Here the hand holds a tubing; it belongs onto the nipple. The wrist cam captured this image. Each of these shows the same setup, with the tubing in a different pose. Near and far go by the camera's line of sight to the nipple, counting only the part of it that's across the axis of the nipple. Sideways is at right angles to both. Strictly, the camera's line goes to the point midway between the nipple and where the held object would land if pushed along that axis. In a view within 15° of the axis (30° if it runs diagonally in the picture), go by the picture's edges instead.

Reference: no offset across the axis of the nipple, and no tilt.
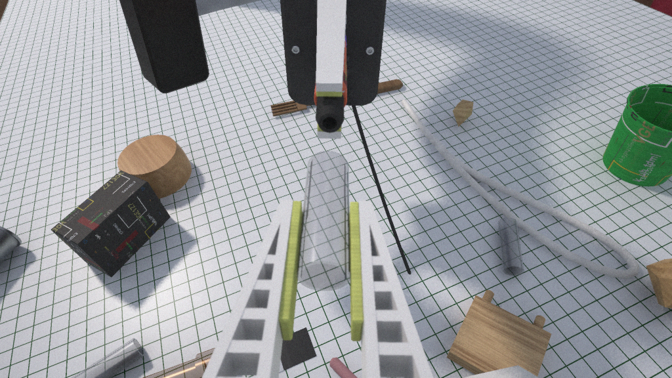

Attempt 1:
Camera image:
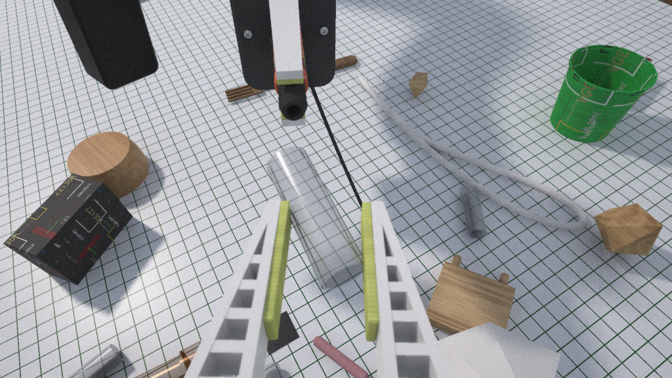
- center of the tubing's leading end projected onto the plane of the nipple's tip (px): (283, 106)

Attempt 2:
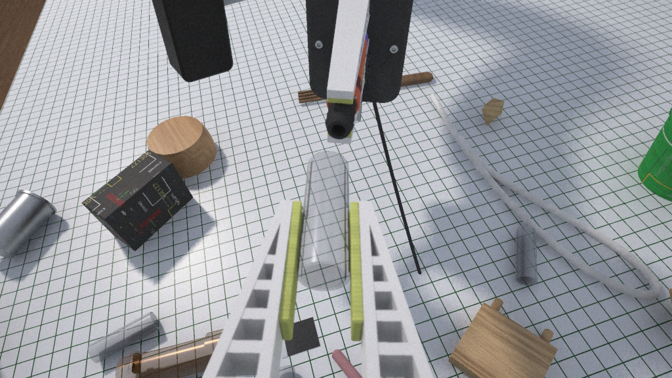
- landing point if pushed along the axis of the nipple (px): (336, 123)

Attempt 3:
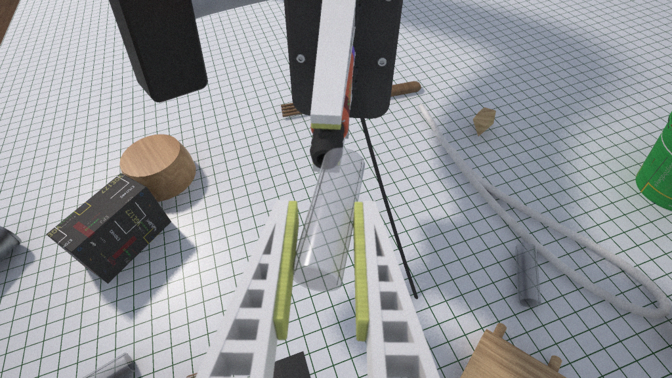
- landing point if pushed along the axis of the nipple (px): (344, 160)

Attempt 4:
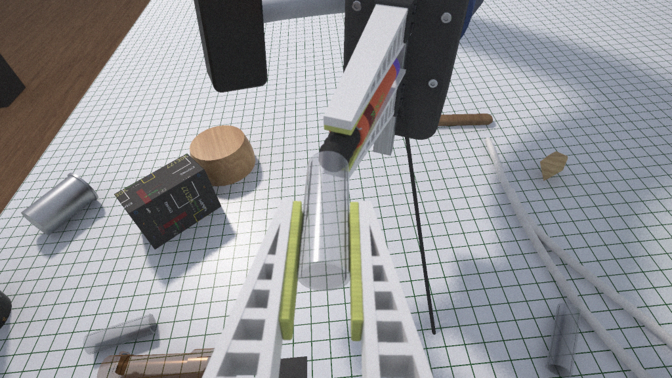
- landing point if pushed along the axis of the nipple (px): (330, 162)

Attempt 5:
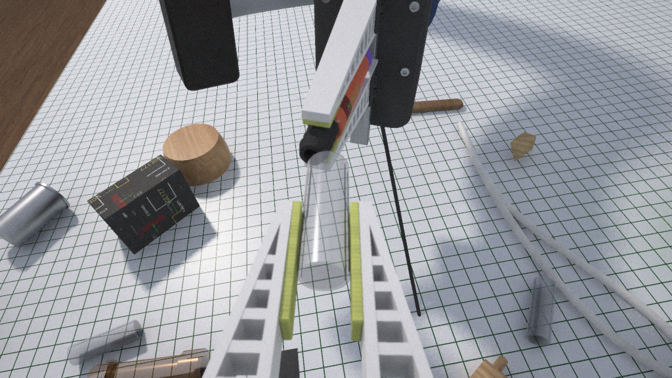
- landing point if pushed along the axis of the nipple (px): (330, 159)

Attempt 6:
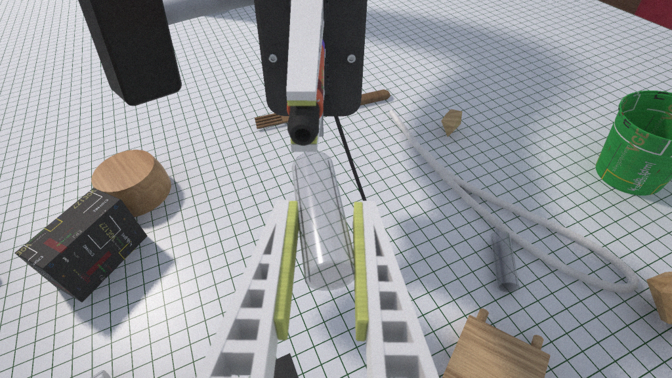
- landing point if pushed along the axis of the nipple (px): (313, 147)

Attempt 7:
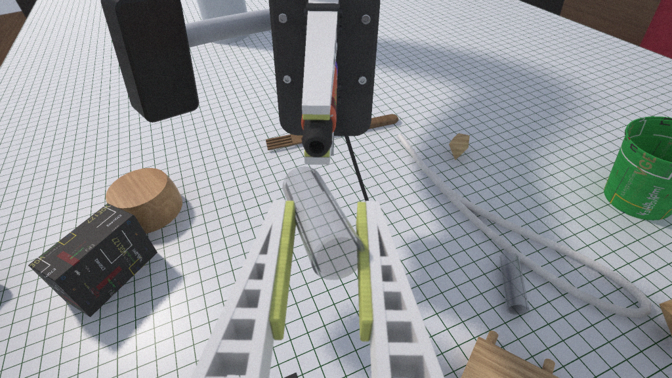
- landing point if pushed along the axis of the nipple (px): (305, 161)
